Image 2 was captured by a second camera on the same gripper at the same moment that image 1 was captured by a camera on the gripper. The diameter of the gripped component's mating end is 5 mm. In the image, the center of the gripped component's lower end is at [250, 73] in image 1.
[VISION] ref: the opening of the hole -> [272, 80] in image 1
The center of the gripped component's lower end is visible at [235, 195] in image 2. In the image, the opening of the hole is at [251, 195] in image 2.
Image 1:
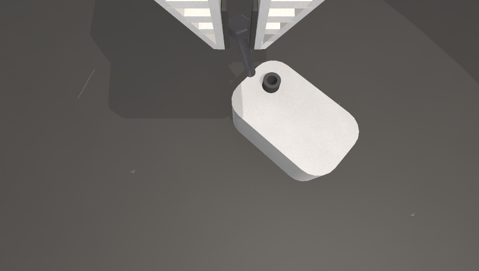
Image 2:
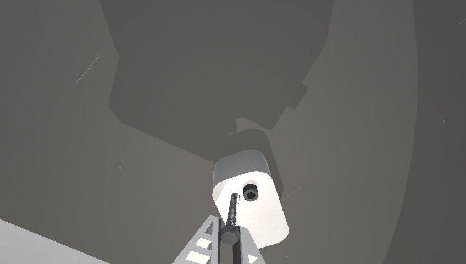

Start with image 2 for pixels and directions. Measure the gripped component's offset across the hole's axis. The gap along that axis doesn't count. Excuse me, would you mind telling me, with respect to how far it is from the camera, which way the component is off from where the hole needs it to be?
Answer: Too near the camera
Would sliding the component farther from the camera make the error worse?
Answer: No
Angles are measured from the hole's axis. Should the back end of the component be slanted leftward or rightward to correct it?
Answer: It should be slanted rightward.
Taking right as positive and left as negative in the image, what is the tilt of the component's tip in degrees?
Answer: 7°
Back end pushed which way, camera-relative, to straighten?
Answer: Away from the camera.
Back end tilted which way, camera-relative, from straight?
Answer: Toward the camera.
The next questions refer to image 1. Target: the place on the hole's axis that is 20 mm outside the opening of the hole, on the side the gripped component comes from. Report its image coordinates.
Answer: [277, 57]
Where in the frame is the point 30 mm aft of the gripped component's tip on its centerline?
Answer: [240, 30]
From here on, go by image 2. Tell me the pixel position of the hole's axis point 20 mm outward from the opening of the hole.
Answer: [255, 219]
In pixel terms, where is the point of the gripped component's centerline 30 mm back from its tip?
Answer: [230, 232]
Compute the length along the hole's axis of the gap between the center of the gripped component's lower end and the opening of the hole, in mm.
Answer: 6.7 mm
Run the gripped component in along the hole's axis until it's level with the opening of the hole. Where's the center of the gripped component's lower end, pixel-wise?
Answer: [235, 188]
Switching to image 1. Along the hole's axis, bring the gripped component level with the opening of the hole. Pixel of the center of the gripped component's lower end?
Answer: [250, 79]
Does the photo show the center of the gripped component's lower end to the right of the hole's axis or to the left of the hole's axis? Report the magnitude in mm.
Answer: Left, 11.3 mm
